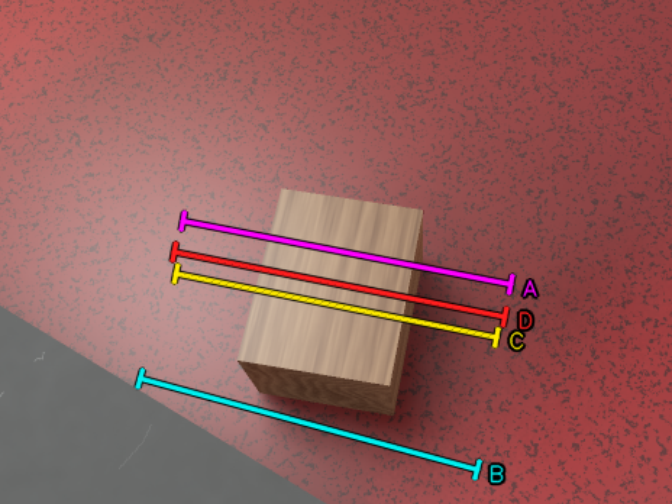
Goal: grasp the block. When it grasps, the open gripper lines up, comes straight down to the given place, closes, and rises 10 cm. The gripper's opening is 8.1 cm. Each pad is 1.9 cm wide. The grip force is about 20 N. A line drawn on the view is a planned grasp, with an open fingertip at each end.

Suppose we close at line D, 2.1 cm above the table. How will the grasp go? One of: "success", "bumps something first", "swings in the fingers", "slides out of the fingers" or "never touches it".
success
